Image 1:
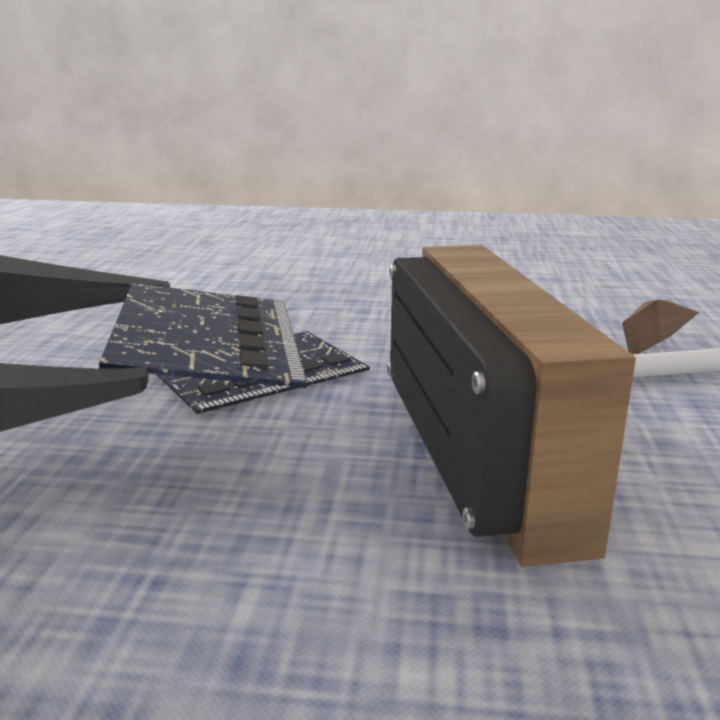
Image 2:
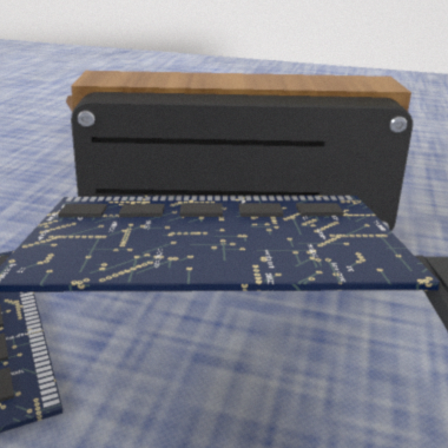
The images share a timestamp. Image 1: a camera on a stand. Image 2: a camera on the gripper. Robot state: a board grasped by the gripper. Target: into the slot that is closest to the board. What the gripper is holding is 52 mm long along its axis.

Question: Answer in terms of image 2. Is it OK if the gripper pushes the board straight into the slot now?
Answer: Not yet. Tilt the board's tail end 10° away from the camera, pivoting on its leading end. Shift the board 0.0009 m left and 0.0010 m towards the camera. Then push it straight in.
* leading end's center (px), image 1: (293, 338)
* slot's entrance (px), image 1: (419, 327)
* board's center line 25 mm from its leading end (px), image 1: (212, 329)
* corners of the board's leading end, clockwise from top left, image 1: (284, 302), (307, 380), (306, 385), (284, 306)
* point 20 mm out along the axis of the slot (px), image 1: (358, 330)
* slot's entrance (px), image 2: (208, 141)
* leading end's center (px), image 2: (210, 198)
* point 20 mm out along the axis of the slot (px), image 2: (208, 165)
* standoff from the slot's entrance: 0.0403 m
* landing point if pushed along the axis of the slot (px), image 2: (211, 144)
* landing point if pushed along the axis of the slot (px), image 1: (420, 331)
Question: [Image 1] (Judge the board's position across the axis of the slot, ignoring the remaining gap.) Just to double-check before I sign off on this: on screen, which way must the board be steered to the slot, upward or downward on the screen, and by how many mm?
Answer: Upward, 1.2 mm
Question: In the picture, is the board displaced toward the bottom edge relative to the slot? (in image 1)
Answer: Yes
